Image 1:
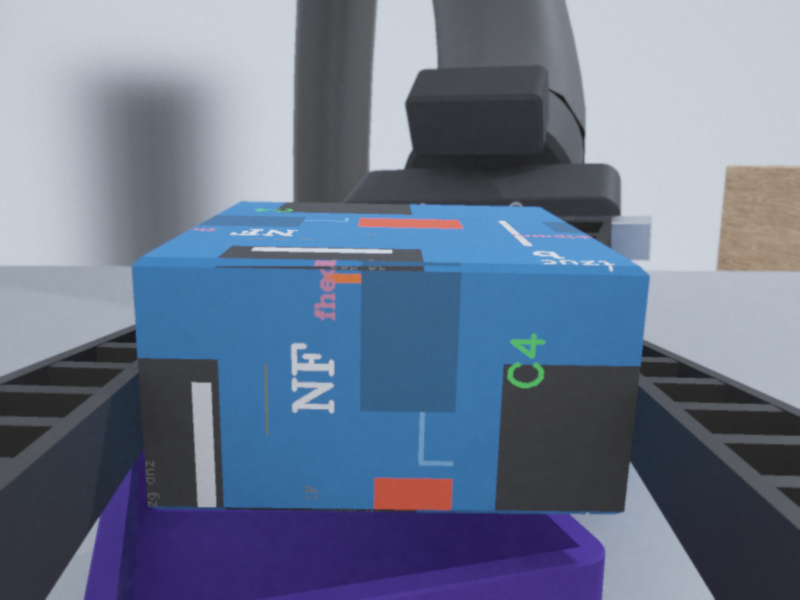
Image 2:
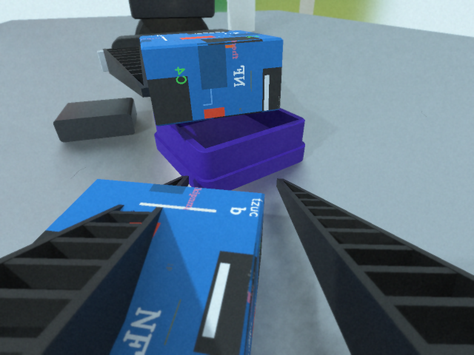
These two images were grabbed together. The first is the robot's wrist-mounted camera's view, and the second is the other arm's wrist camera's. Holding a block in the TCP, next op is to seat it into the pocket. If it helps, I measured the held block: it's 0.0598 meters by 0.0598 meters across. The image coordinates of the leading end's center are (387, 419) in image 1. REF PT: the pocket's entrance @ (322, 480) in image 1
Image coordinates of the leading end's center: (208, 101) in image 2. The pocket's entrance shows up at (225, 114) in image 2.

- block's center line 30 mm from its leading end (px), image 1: (391, 240)
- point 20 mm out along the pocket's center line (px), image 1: (321, 364)
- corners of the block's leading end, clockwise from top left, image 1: (245, 360), (528, 364), (614, 514), (158, 509)
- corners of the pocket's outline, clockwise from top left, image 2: (158, 110), (239, 92), (299, 119), (205, 148)
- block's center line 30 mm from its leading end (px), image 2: (202, 42)
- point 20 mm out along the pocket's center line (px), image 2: (224, 80)
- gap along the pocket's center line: 9.9 mm
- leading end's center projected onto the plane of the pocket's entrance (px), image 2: (209, 118)
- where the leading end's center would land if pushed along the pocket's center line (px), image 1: (387, 475)

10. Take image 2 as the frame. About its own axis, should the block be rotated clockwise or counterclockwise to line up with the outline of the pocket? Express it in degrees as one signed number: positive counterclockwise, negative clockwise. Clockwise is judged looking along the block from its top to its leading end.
16

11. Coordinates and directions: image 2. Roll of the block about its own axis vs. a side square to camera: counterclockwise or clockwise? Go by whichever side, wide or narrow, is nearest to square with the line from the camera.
counterclockwise

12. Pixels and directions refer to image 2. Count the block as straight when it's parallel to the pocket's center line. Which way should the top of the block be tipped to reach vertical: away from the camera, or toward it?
toward

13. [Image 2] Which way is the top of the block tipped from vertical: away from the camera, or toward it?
away

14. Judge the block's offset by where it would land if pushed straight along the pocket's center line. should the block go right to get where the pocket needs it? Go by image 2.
yes

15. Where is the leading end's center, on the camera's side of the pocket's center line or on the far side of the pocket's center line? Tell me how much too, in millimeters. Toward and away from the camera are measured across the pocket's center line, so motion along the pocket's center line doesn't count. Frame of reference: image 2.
camera's side, 4.5 mm

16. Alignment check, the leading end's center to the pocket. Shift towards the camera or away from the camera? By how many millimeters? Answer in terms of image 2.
away, 4.5 mm

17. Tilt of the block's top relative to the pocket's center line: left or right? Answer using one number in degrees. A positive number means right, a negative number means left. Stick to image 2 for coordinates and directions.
-1

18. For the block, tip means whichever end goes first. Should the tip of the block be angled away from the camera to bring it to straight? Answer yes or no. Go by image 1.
no

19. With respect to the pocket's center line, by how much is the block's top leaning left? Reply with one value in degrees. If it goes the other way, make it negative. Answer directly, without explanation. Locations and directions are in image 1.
0
